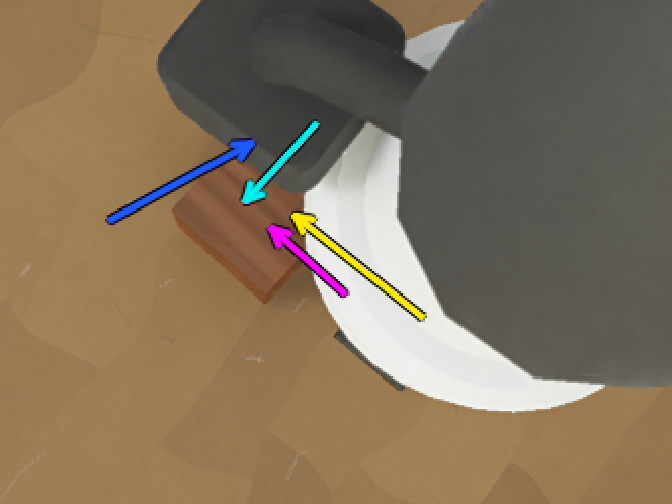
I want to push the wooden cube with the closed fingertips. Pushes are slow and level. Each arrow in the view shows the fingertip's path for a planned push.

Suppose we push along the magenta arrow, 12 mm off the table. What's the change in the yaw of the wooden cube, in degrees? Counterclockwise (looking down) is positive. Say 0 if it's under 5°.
0
